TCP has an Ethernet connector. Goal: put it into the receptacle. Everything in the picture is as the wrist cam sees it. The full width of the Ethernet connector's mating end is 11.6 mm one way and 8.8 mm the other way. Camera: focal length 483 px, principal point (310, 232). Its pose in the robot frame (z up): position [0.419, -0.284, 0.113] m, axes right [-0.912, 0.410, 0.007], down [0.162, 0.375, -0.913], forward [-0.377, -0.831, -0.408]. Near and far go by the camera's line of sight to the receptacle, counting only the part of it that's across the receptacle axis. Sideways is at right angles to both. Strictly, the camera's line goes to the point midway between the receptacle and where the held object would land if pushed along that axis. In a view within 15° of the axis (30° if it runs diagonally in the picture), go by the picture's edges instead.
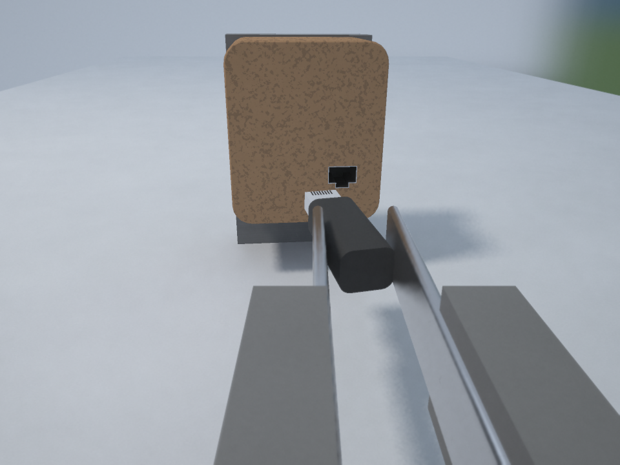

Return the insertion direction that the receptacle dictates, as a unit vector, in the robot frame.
[-0.31, -0.95, 0.00]

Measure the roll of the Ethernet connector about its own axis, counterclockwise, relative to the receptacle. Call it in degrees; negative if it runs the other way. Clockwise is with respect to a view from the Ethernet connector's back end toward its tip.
0

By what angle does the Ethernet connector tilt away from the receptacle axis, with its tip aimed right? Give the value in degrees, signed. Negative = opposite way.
-6

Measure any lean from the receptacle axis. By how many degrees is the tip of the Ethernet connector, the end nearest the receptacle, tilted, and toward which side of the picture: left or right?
6° to the left

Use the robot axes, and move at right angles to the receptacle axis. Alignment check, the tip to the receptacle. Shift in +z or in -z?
-z

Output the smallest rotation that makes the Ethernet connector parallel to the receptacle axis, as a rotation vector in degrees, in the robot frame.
[2, -1, -7]

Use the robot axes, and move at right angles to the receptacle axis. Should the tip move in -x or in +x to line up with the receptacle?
-x

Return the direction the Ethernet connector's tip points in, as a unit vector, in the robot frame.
[-0.19, -0.98, 0.03]

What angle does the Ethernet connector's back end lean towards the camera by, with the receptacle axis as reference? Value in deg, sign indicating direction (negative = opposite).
-5

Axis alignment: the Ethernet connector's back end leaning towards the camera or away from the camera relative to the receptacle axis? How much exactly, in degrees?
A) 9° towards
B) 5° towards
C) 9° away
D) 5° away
D

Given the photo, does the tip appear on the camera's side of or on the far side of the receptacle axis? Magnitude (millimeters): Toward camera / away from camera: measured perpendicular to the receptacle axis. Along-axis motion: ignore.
8.1 mm to the camera's side

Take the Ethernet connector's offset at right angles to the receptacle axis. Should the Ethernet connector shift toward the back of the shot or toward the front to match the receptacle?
Toward the back

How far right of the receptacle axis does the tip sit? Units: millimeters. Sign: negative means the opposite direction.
-12.2
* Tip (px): (319, 199)
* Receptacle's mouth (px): (342, 174)
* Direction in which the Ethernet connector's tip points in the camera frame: [-0.23, -0.43, 0.88]
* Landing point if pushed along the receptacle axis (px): (309, 170)
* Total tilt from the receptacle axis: 7°
